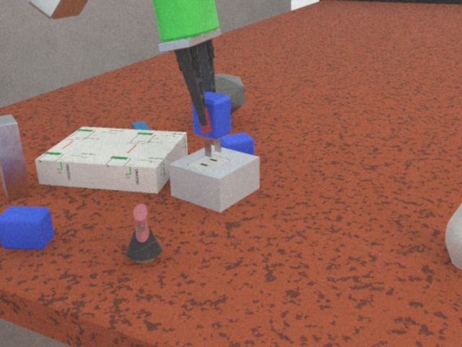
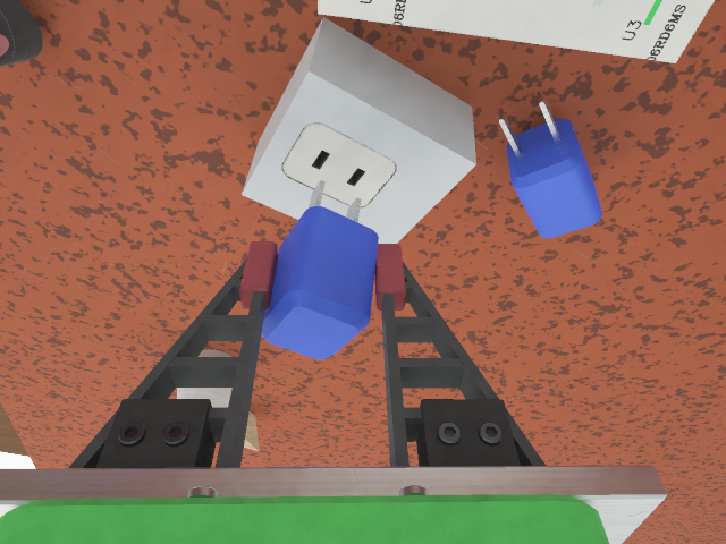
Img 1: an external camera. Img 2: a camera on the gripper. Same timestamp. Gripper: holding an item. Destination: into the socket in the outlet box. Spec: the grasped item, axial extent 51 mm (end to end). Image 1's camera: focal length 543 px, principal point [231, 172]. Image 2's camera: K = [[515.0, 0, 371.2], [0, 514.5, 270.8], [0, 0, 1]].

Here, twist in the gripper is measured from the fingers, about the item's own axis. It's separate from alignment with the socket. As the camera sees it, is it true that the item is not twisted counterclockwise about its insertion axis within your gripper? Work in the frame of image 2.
Yes
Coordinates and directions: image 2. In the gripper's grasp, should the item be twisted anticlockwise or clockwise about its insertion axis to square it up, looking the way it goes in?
Anticlockwise
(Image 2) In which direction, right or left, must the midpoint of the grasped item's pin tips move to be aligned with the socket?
Left
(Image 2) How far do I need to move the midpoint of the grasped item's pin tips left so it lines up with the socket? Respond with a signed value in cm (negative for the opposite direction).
0.08
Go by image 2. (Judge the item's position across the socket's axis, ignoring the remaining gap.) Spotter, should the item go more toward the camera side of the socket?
Yes
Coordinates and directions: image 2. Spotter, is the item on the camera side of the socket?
No
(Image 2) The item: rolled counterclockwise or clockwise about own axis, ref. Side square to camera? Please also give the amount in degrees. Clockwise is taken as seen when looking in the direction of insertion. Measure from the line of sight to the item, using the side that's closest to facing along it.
Clockwise, 19.6°
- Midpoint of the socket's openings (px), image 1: [208, 162]
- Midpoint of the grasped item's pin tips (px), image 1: [213, 154]
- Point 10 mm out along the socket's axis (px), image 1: [208, 151]
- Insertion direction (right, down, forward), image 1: [0.02, 0.92, 0.40]
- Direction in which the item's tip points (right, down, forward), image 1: [0.02, 0.91, 0.41]
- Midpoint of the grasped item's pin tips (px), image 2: [337, 194]
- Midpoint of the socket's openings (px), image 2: [338, 168]
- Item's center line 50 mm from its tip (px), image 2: [311, 330]
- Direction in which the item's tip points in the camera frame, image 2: [0.09, -0.79, 0.61]
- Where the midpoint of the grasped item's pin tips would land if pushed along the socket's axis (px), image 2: [339, 178]
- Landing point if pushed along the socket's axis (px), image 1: [213, 162]
